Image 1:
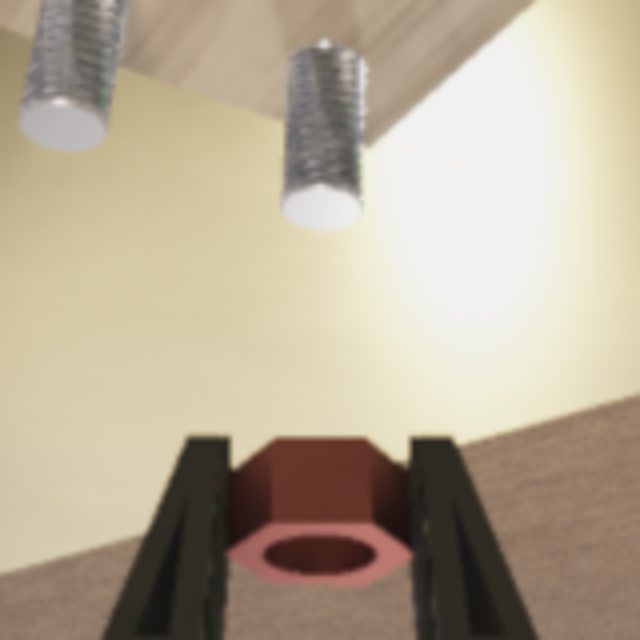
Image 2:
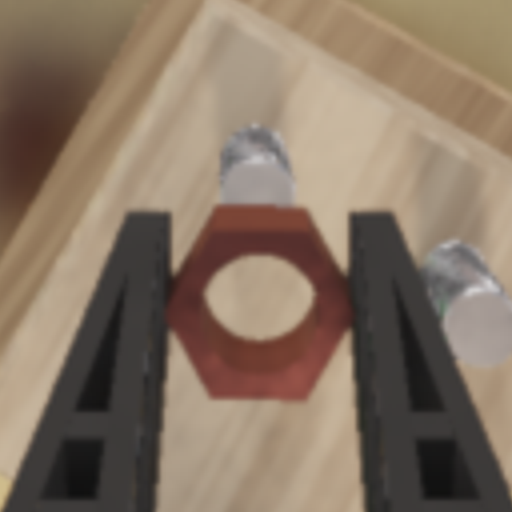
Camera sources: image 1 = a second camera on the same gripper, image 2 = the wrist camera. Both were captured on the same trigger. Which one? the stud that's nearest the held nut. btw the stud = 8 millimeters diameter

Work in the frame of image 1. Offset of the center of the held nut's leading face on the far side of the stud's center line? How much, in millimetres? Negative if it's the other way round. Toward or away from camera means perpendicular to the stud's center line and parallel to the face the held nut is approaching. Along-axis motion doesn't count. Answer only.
-0.9
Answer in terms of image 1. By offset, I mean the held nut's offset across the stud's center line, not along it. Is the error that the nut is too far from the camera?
No
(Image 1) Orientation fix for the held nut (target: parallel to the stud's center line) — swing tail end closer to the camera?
no
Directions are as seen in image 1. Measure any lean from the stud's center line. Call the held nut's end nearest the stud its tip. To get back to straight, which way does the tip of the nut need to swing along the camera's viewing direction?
Toward the camera
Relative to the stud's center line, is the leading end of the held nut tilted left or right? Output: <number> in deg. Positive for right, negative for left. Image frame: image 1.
-1
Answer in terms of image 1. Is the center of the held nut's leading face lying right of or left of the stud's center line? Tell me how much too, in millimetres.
right, 0.5 mm
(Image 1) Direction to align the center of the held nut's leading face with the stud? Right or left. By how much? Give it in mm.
left, 0.5 mm
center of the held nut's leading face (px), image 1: (320, 468)
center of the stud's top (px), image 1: (321, 210)
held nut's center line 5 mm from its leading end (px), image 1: (320, 532)
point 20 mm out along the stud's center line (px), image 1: (315, 421)
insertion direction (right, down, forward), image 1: [0.03, -0.76, 0.65]
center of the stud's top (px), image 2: (258, 198)
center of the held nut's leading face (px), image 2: (259, 283)
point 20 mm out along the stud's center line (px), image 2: (264, 256)
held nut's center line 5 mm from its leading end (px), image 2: (259, 306)
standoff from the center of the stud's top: 24.2 mm
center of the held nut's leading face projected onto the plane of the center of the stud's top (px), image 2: (253, 207)
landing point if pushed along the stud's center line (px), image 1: (327, 205)
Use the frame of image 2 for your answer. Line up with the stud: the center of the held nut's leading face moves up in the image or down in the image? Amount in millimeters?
up, 0.9 mm
